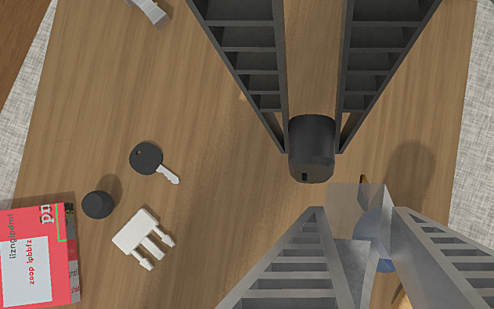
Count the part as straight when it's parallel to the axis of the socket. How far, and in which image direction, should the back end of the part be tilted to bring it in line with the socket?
9° to the right
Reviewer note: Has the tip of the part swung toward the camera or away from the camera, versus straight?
The tip has swung 9° away from the camera.
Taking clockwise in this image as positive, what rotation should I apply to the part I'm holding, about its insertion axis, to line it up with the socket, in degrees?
+19°
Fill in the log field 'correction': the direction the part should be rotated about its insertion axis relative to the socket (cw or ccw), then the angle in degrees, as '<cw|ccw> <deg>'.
cw 19
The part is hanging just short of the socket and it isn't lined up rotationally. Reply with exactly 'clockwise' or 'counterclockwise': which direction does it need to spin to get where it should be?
clockwise
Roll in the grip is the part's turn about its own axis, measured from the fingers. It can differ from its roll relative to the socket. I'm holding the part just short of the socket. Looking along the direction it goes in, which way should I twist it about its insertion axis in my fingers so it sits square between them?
Clockwise
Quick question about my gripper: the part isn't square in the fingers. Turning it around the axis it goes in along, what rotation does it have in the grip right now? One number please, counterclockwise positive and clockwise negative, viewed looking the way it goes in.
22°
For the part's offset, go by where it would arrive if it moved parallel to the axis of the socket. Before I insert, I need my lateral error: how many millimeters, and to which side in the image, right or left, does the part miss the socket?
21 mm, right
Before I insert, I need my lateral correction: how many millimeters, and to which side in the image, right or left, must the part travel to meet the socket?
21 mm, left
